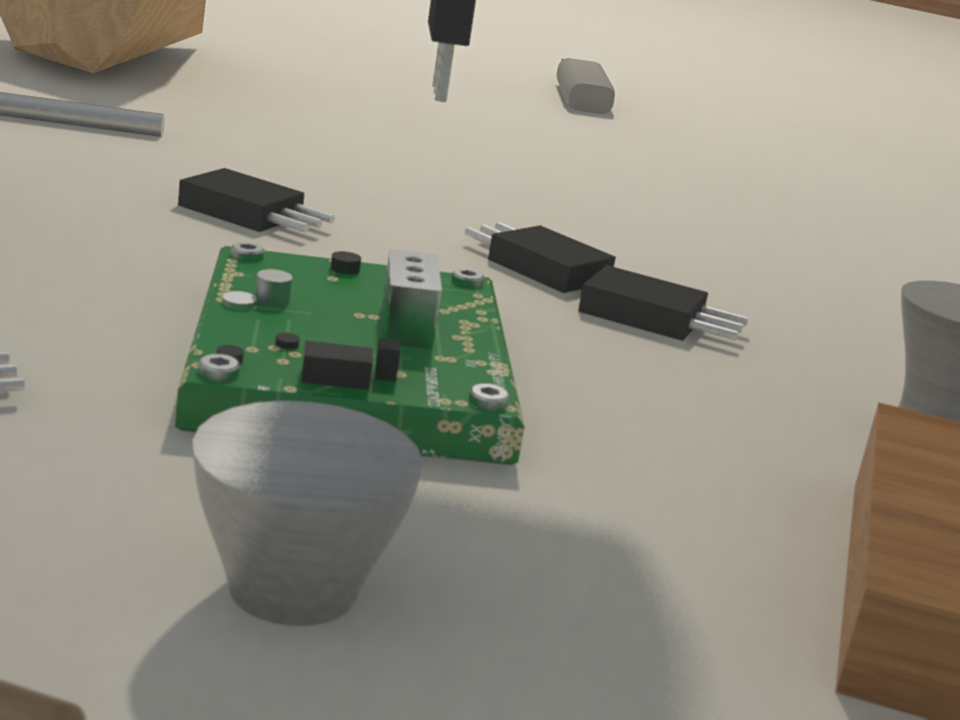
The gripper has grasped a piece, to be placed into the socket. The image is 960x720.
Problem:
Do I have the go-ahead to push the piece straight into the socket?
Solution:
Yes. It's lined up and straight, so push it straight in.
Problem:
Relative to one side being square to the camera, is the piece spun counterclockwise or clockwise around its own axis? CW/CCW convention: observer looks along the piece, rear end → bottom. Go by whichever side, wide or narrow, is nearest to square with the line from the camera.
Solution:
counterclockwise
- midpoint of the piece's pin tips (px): (439, 93)
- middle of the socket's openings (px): (414, 269)
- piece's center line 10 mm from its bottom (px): (448, 32)
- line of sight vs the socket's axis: 71°
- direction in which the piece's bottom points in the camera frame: [-0.15, 0.91, 0.38]
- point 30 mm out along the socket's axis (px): (438, 97)
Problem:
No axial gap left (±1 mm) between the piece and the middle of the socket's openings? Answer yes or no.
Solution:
no
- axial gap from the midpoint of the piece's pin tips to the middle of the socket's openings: 31 mm
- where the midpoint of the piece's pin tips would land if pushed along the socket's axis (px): (414, 269)
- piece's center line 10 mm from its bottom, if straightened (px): (447, 32)
